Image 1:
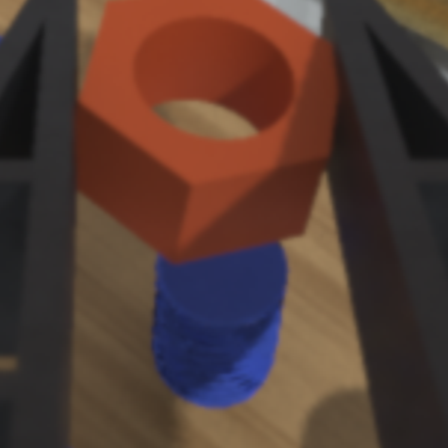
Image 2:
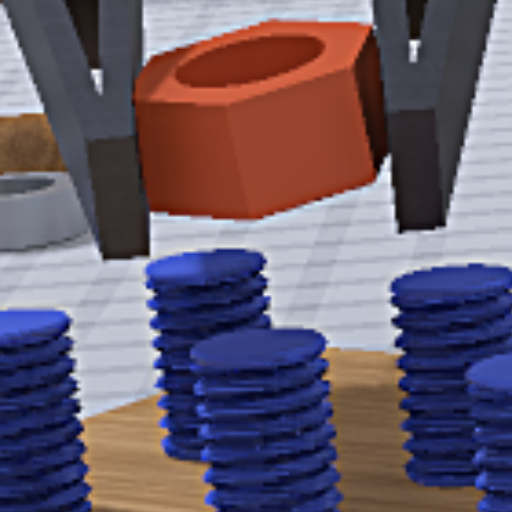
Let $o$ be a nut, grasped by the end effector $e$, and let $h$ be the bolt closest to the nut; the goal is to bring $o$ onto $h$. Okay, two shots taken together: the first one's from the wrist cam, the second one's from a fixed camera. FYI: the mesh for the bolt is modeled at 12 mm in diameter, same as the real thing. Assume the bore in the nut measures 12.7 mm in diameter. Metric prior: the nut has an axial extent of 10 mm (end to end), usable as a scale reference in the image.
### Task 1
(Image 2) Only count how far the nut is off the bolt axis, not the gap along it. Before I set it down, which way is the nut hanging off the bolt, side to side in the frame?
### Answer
Right

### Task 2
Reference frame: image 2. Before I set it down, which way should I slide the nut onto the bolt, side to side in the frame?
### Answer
Left

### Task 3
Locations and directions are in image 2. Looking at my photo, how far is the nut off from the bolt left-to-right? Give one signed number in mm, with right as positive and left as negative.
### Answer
+2.9 mm

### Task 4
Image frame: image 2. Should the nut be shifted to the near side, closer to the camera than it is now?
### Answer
No

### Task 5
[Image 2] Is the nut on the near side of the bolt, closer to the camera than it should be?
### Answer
Yes

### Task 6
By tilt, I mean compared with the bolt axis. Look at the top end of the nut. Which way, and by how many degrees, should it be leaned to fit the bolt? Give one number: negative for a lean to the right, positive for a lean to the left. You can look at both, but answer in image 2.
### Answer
-6°

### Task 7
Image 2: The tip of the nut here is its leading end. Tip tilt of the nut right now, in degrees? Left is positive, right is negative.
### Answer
-6°

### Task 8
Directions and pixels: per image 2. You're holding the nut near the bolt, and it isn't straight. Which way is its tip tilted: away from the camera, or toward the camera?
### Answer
away
